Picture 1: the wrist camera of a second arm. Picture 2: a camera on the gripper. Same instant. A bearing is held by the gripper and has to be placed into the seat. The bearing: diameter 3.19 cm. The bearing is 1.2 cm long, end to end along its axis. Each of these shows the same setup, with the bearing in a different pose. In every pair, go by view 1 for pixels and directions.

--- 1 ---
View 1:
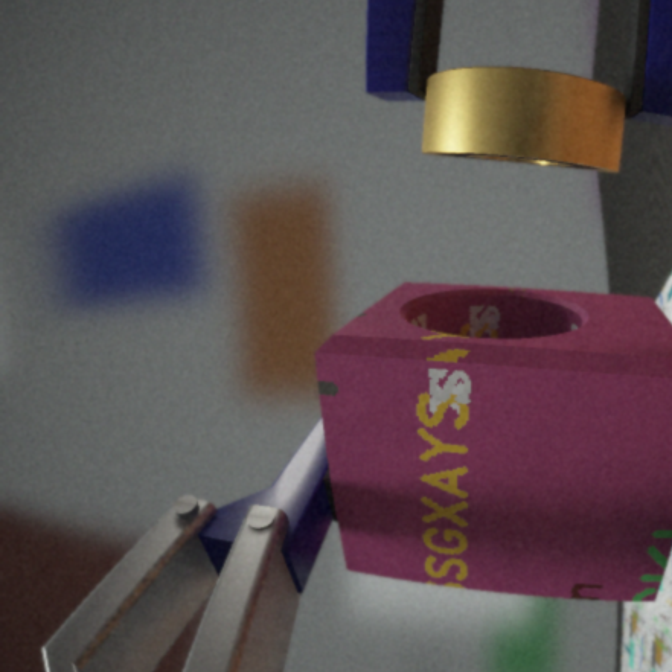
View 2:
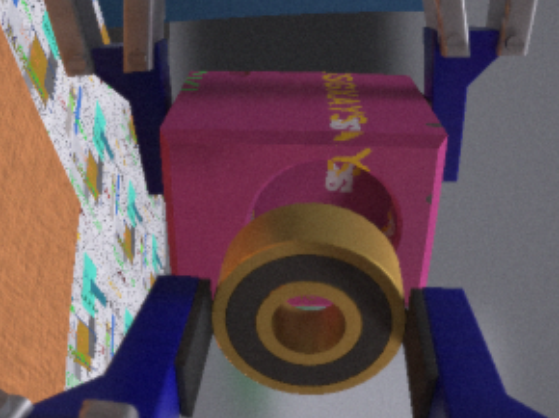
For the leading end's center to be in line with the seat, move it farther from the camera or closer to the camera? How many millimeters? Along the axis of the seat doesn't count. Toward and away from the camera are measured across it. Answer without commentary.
4.7 mm farther

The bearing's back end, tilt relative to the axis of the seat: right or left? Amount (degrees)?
3° right

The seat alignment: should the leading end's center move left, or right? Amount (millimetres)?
3.5 mm left

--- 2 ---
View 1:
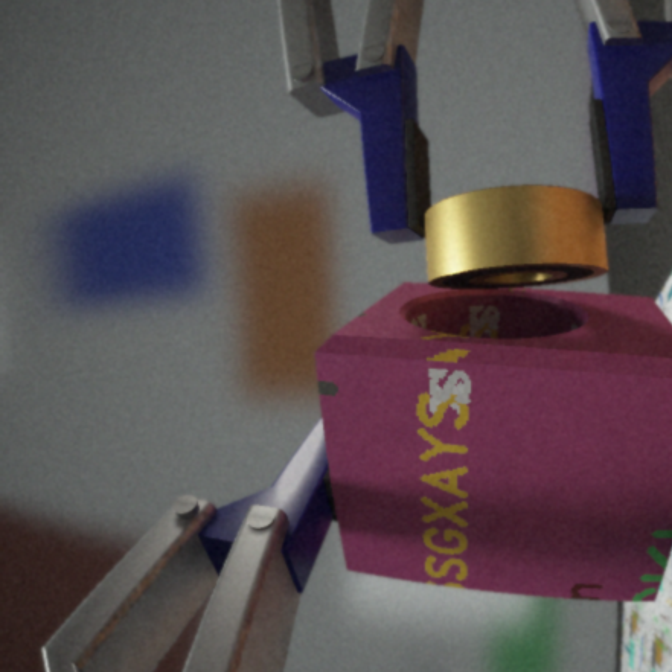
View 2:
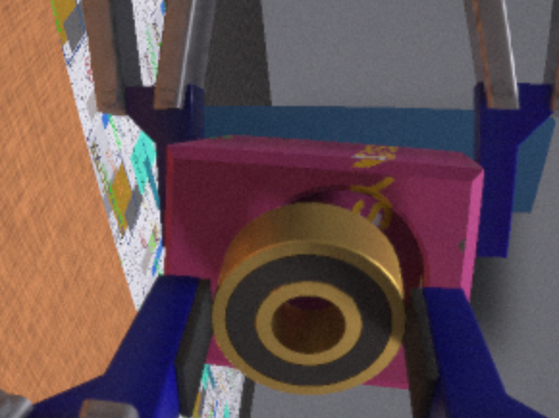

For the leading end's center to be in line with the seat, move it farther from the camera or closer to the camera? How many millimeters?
0.5 mm farther

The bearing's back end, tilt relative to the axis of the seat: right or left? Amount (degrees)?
6° left

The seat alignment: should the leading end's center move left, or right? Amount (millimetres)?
4.1 mm left

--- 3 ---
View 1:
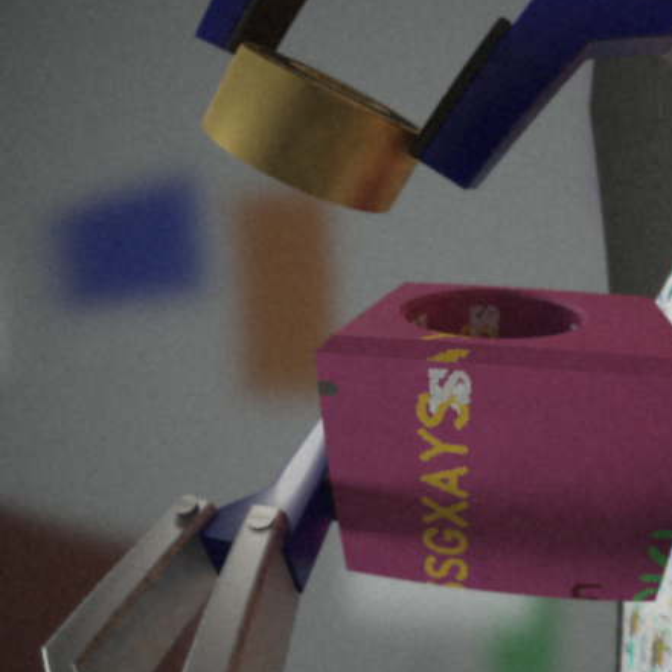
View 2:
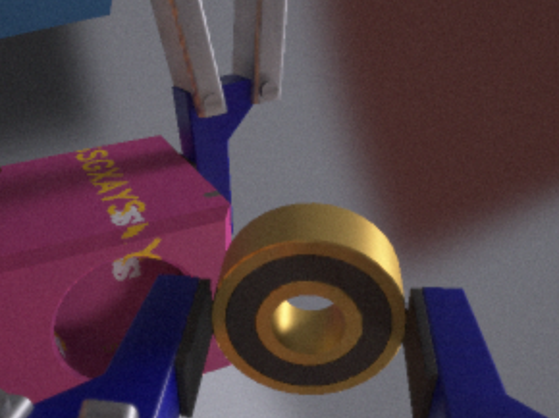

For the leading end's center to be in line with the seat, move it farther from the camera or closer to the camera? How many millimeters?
10.6 mm farther

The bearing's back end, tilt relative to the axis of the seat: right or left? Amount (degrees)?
31° right

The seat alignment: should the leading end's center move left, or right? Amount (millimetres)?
31.8 mm right

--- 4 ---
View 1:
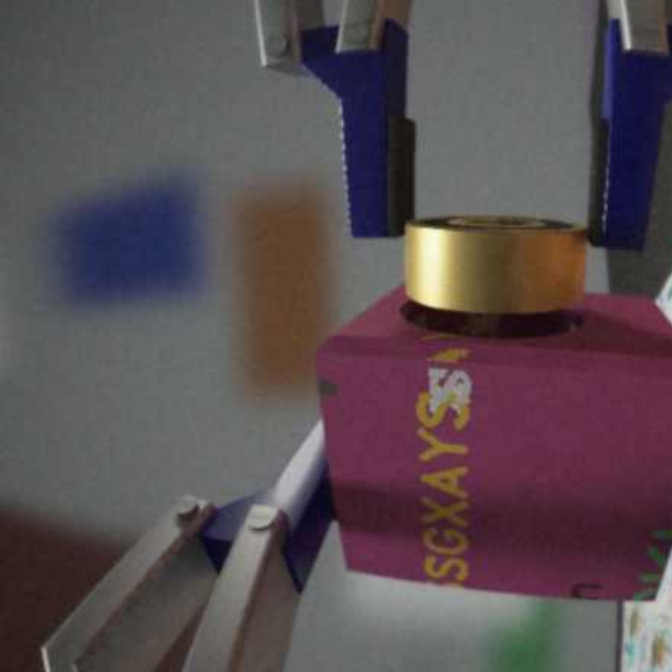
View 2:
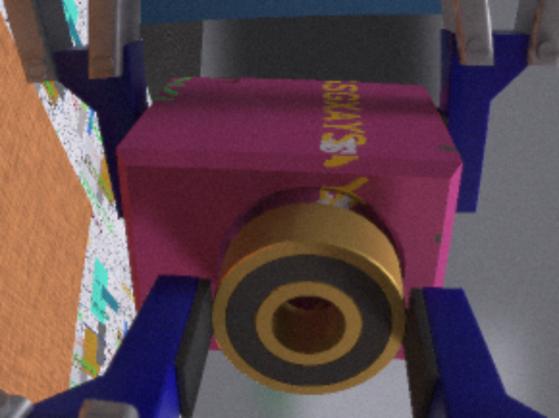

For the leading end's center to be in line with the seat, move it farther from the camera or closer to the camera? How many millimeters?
0.0 mm

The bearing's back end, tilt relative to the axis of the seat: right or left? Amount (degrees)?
0°

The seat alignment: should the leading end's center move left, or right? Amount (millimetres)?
0.0 mm

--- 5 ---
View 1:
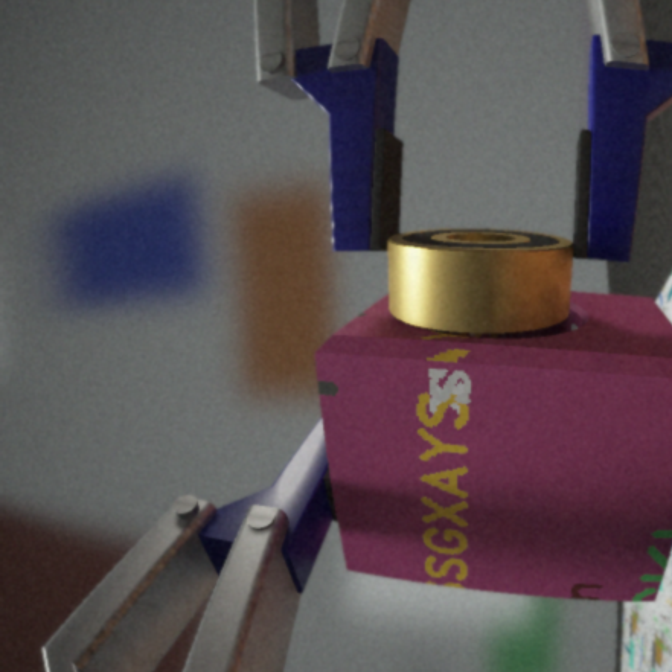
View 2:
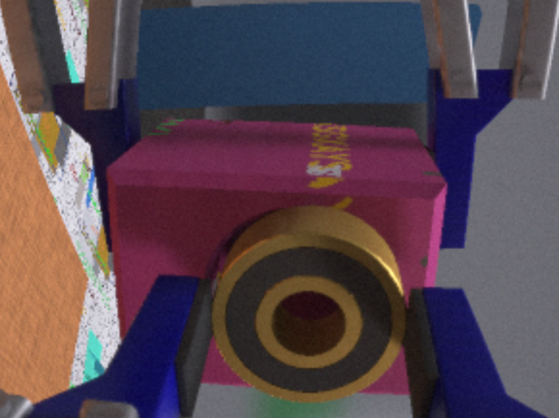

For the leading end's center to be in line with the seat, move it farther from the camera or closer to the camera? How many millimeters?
1.7 mm farther

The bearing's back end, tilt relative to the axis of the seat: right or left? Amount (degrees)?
0°

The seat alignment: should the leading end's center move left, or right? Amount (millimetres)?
2.7 mm right

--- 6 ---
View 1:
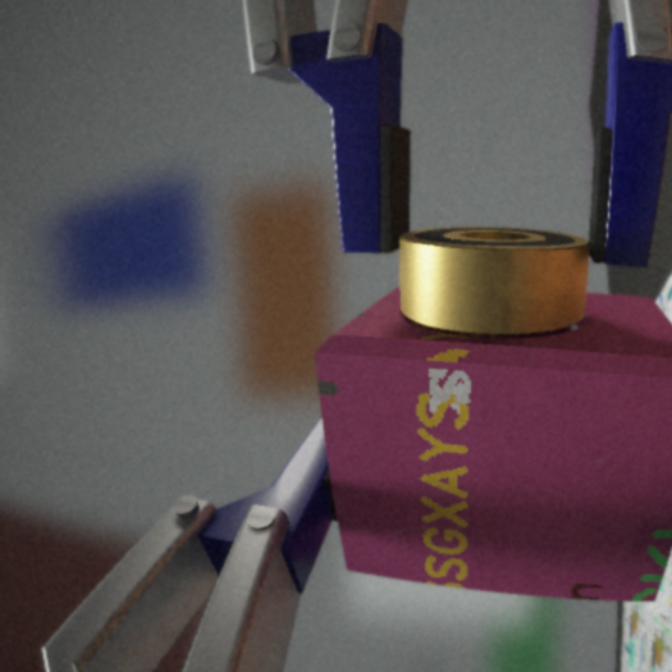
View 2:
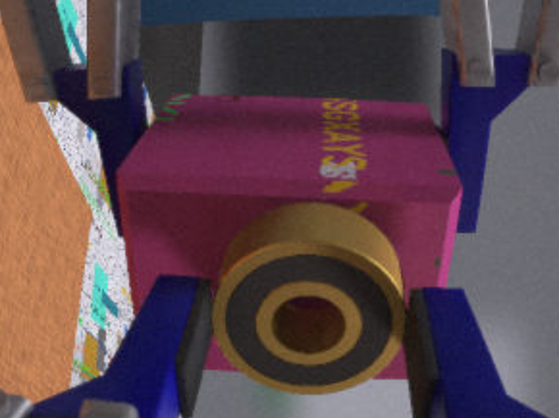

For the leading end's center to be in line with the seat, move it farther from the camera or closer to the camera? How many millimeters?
3.8 mm farther

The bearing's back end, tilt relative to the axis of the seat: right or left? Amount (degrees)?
0°

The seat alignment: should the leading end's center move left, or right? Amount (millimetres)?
0.3 mm right
